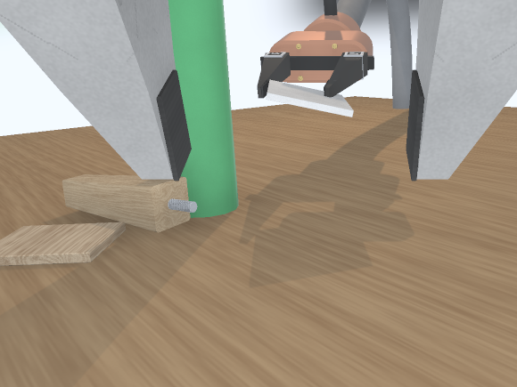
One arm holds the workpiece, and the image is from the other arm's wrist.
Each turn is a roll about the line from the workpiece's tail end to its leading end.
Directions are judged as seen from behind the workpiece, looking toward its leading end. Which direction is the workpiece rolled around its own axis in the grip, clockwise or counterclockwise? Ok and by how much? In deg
counterclockwise, 13.6°
